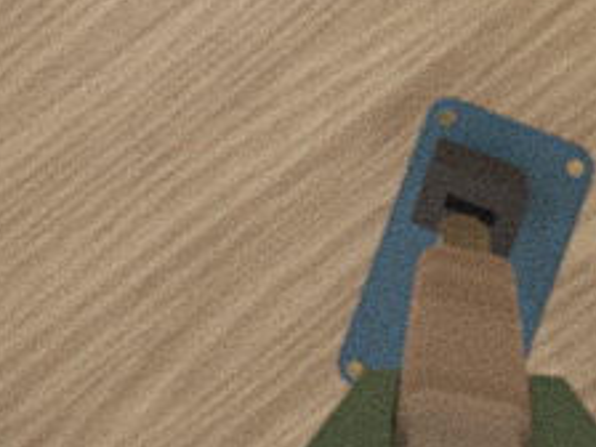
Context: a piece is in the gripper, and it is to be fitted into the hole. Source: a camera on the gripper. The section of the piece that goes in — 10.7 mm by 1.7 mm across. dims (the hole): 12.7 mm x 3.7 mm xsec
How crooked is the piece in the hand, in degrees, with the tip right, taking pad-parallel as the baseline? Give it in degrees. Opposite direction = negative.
0.0
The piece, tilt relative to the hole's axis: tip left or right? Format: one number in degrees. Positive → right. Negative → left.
-2.4
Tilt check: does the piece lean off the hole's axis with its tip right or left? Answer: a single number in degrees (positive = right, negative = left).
-2.4
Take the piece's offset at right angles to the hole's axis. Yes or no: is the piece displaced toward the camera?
No
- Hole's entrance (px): (470, 210)
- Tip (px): (464, 216)
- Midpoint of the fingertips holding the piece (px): (463, 385)
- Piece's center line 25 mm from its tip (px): (464, 256)
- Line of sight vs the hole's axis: 16.6°
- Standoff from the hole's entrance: 1.1 mm
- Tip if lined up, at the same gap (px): (470, 211)
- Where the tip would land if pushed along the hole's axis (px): (464, 215)
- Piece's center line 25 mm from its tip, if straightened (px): (459, 253)
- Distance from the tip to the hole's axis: 1.7 mm
